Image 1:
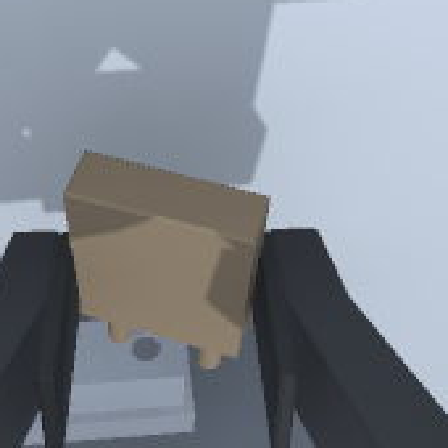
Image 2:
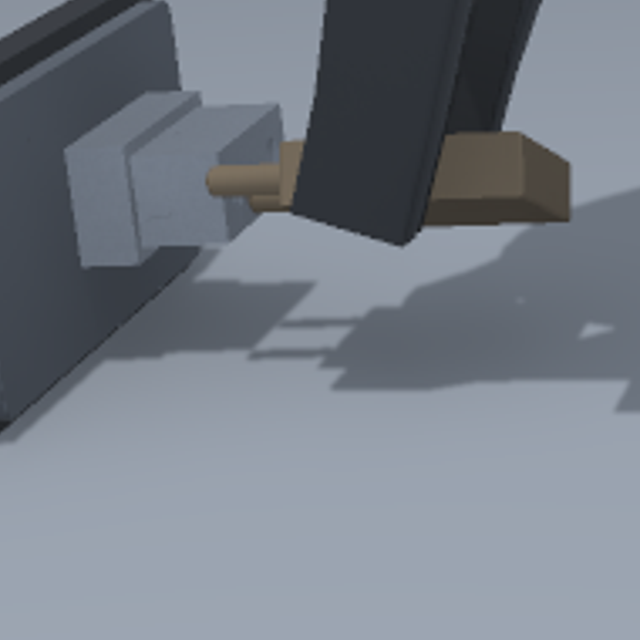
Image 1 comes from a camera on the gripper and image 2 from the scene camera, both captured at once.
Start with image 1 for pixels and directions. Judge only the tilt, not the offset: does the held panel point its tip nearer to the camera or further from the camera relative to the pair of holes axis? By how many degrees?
0°
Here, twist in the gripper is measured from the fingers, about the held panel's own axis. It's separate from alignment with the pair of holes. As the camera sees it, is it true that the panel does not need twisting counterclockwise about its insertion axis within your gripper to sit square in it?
No
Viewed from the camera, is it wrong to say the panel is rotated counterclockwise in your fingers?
Yes
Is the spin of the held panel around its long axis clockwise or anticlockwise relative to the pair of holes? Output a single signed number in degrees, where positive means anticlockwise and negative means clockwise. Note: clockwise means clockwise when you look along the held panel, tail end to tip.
-23
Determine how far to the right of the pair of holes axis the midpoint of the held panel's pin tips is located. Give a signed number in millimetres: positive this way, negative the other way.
11.9
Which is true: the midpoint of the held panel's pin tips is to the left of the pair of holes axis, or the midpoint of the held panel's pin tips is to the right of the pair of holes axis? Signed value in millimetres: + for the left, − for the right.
-11.9
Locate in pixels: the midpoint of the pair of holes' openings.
(99, 350)
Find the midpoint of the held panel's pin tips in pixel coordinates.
(164, 347)
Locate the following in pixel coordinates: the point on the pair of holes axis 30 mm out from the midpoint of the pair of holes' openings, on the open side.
(87, 260)
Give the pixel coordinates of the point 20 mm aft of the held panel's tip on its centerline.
(165, 289)
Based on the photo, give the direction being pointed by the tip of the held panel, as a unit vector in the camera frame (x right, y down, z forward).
[0.00, 0.58, 0.81]
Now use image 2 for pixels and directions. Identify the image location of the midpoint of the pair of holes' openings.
(255, 171)
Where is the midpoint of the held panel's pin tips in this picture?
(231, 190)
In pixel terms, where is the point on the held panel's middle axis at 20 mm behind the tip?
(369, 184)
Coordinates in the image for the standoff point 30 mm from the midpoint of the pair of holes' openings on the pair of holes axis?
(458, 162)
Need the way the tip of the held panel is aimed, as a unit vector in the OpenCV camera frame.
[-0.99, 0.03, 0.14]
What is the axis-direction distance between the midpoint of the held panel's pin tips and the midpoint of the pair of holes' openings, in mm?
0.2
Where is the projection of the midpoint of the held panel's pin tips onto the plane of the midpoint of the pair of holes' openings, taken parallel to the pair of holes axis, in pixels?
(229, 190)
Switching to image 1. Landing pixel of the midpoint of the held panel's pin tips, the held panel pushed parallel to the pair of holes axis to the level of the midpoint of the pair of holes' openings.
(164, 347)
